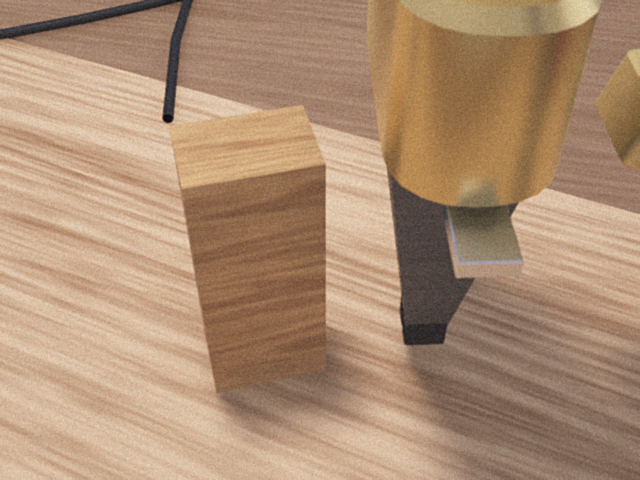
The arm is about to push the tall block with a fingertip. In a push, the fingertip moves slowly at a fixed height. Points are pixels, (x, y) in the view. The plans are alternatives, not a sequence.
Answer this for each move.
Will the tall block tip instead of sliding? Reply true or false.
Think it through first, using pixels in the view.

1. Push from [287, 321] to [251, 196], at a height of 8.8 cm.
Center of mass: [255, 260]
The push is 8.8 cm up, and the edge of the base is 1.6 cm past the center of mass.
Tipping takes table friction over about 0.2, and most tables have more.
Answer: true

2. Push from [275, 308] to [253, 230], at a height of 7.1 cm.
Center of mass: [255, 260]
The push is 7.1 cm up, and the edge of the base is 1.6 cm past the center of mass.
Tipping takes table friction over about 0.2, and most tables have more.
Answer: true
